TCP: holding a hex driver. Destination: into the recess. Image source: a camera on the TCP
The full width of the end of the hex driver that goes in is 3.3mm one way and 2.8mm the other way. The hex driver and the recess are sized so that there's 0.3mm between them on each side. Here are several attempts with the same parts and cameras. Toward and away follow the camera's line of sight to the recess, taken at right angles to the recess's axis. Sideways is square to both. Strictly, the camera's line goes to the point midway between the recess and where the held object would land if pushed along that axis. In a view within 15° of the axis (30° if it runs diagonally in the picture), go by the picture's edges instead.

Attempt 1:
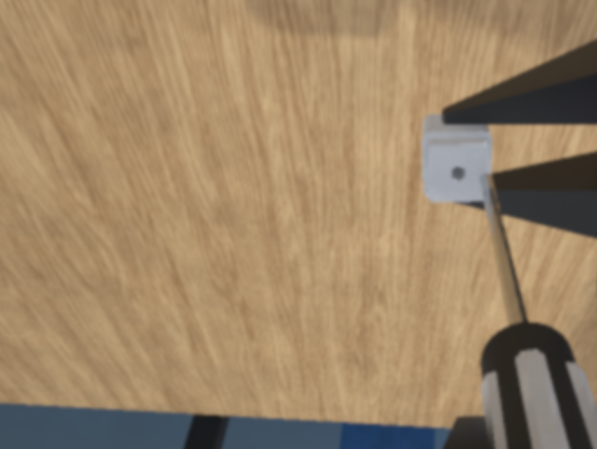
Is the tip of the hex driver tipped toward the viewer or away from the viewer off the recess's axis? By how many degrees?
0 deg
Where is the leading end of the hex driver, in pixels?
(485, 178)
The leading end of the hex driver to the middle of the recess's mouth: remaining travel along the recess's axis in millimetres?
0.1 mm

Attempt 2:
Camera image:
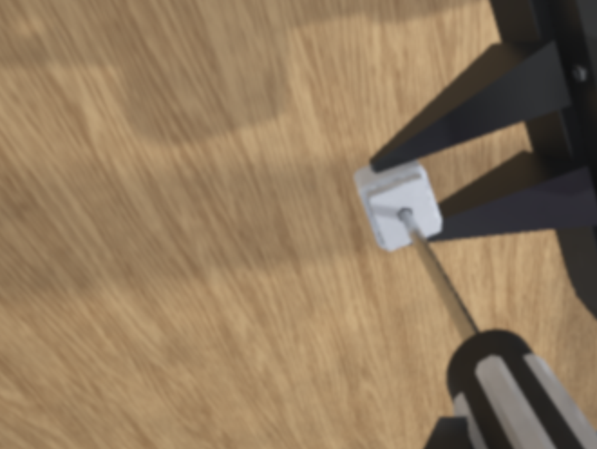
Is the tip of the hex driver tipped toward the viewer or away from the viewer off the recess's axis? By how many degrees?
0 deg
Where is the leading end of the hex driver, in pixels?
(405, 215)
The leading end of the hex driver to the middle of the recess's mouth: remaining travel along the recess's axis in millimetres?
0.4 mm
